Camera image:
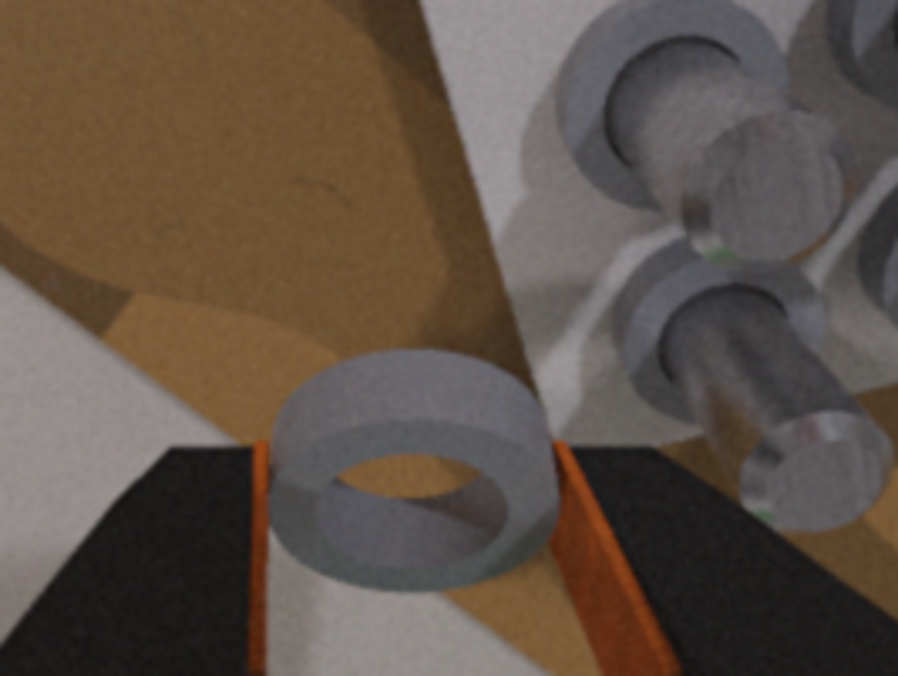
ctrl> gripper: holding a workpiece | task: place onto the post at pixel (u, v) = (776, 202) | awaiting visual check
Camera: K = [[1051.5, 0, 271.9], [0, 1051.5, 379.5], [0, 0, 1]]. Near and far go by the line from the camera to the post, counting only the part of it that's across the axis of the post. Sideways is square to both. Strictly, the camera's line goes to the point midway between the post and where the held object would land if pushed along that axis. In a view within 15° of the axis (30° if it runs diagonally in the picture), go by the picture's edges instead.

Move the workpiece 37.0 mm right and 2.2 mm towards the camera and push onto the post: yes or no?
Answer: No. Tilt the workpiece's back end 9° right and 16° towards the camera, pivoting on its leading end. Then make that move, and slide it straight on.
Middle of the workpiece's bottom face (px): (408, 443)
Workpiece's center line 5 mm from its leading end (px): (410, 488)
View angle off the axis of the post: 28°
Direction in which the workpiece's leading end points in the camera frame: [0.06, -0.73, 0.68]
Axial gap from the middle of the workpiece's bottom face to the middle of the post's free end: 9.9 mm
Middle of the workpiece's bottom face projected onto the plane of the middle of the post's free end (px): (403, 390)
